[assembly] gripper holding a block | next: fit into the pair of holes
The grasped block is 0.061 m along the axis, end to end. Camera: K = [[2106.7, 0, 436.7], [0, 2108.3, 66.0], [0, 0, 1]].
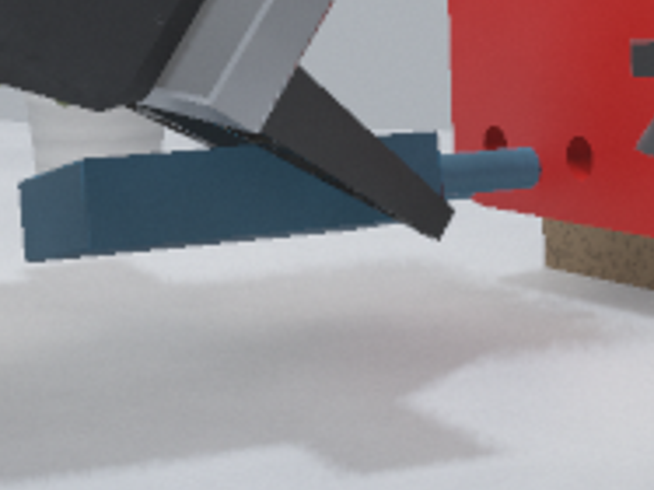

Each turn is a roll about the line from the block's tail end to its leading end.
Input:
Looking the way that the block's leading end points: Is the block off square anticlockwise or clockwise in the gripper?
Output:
Anticlockwise

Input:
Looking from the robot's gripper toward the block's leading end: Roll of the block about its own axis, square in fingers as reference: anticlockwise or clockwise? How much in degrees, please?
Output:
Anticlockwise, 11°

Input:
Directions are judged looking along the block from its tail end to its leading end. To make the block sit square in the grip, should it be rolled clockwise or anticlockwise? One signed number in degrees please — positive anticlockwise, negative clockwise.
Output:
-11
